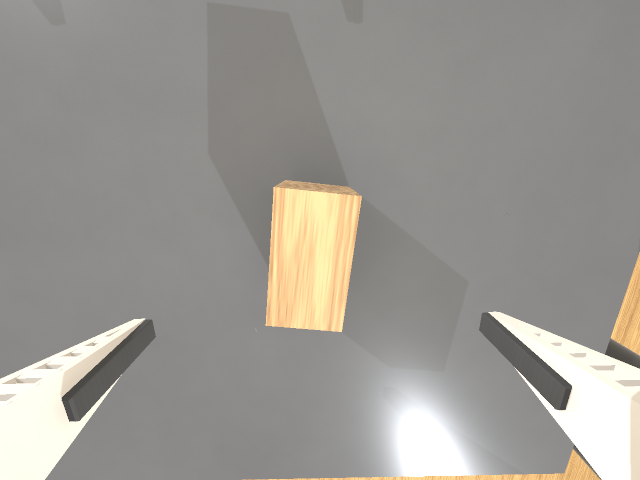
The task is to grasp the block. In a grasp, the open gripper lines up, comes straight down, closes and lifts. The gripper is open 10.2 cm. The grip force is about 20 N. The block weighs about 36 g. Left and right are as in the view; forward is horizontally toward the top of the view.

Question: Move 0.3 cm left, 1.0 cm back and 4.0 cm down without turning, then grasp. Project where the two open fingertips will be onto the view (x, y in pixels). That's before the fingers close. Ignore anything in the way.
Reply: (200, 295) and (420, 291)

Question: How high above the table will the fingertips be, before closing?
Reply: 1.6 cm

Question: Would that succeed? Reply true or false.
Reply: true
